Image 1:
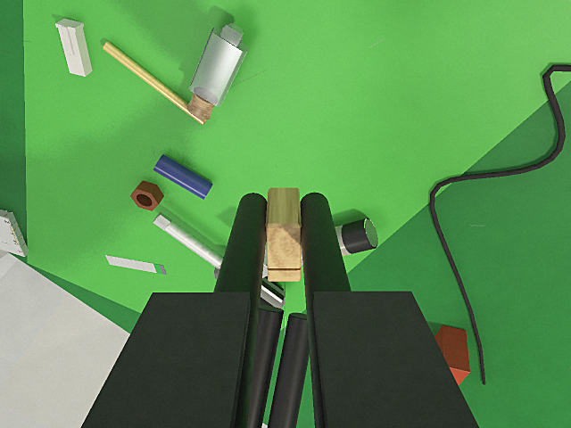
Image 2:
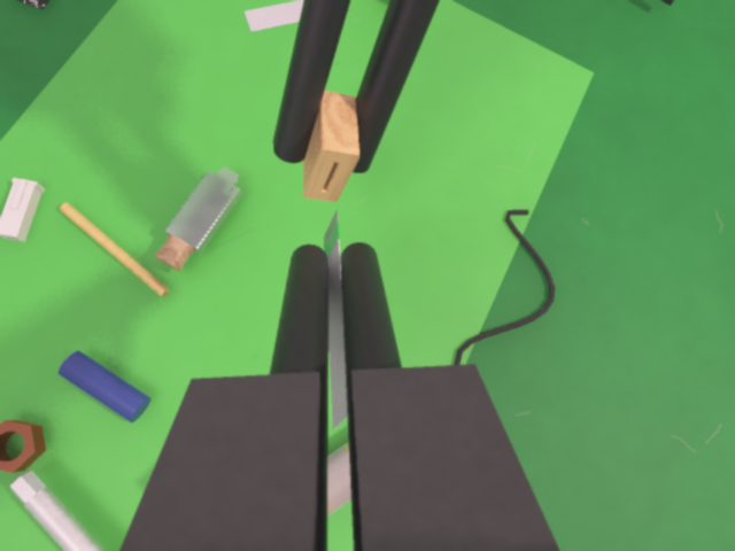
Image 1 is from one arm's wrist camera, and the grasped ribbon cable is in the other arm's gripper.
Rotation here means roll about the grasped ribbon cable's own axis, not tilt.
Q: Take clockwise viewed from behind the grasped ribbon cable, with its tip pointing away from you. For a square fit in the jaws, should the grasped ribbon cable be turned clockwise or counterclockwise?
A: Counterclockwise
